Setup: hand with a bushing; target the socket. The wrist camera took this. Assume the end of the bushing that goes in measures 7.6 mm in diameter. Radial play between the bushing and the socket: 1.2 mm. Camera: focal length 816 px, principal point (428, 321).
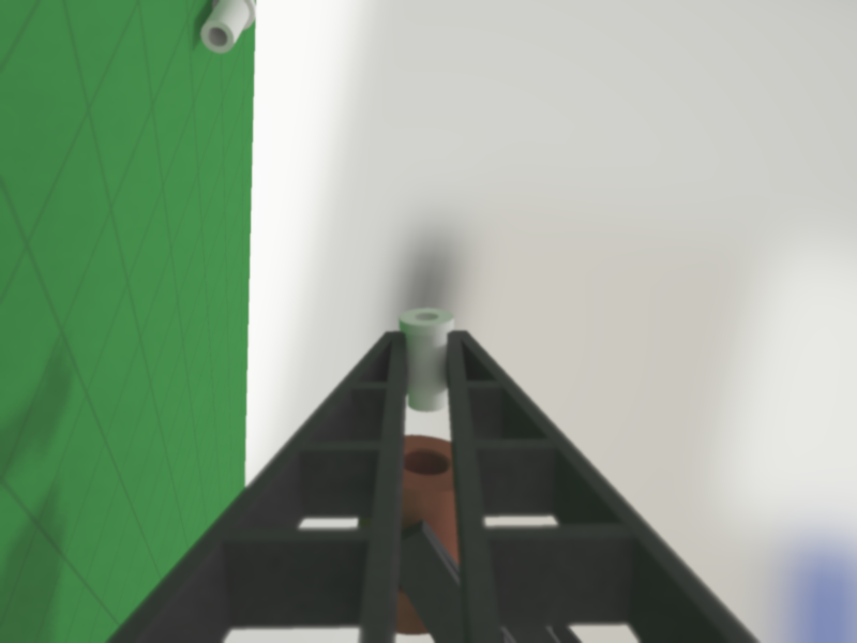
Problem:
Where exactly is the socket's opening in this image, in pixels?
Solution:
(423, 461)
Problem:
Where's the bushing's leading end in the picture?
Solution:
(427, 404)
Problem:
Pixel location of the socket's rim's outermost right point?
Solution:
(448, 464)
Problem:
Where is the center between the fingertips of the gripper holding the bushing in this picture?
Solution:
(426, 351)
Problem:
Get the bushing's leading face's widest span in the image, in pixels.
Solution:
39
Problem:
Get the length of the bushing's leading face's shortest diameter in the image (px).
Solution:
16
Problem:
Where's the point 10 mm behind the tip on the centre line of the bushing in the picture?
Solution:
(426, 355)
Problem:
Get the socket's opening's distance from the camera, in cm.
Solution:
16.1 cm
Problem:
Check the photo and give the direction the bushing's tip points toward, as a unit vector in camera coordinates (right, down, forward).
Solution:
[0.01, 0.95, 0.32]
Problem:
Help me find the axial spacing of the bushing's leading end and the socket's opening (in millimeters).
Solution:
11.2
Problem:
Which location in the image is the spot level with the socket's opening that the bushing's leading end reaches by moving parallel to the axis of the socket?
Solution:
(420, 455)
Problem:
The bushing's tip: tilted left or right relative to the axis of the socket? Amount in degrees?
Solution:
8° right
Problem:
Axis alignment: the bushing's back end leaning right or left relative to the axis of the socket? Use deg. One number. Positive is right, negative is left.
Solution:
-8
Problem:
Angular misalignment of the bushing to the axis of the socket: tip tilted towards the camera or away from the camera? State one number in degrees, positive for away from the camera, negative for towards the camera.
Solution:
1
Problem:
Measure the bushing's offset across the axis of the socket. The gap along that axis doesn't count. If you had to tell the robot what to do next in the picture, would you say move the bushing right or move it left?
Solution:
I'd say move it right.
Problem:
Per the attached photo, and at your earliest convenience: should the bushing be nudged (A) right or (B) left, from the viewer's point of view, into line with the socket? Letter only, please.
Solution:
A
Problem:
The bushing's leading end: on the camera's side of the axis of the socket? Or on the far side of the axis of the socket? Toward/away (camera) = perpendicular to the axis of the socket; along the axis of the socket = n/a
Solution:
far side
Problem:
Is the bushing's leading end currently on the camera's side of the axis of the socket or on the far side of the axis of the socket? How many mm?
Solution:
1.9 mm to the far side
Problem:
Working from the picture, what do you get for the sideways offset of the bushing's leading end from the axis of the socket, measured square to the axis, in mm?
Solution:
2.1
